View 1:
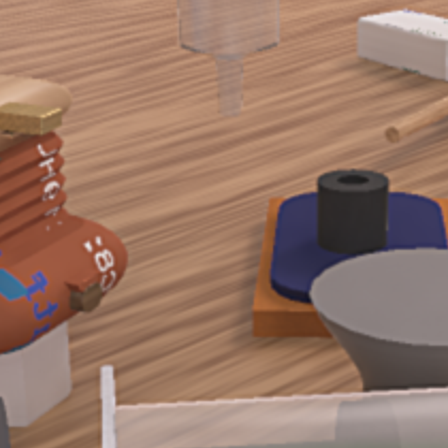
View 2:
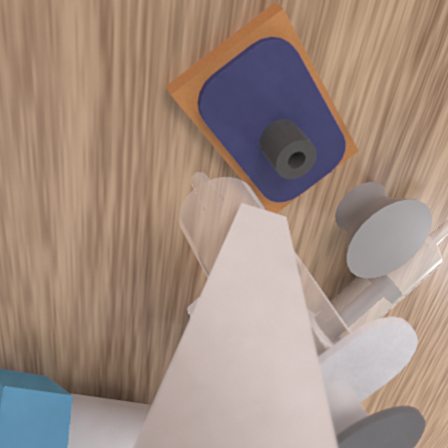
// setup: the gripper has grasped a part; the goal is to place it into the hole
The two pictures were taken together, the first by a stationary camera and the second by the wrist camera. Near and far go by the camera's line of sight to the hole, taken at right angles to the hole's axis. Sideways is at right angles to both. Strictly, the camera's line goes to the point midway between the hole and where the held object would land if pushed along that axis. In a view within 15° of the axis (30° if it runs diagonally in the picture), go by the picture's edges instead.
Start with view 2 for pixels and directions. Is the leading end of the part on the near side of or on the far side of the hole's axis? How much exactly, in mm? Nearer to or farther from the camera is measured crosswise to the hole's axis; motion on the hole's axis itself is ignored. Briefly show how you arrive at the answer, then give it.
View 2: tip at (198, 179), hole at (296, 160)
View 1: tip at (230, 113), hole at (353, 179)
Let g be the gap along the axis, d the offset away from view 2's camera, and s the offset to the right in view 2
s ≈ -26.8 mm
In view 2 it looks -13.3 mm out along the axis: 0.68 g + 0.73 d + 0.08 s = -13.3
In view 1 it looks 13.7 mm out along the axis: 0.95 g - 0.31 d - 0.01 s = 13.7
Solving: g = 7.0 mm, d = -21.8 mm
=> near side, 21.8 mm
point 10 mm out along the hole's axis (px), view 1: (354, 130)
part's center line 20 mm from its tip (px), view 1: (228, 18)
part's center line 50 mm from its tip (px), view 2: (273, 301)
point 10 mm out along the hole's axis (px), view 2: (311, 177)
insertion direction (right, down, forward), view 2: [-0.46, -0.65, 0.61]
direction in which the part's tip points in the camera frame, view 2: [-0.46, -0.65, 0.61]
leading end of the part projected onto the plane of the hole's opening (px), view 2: (190, 165)
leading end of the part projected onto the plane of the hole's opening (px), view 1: (230, 145)
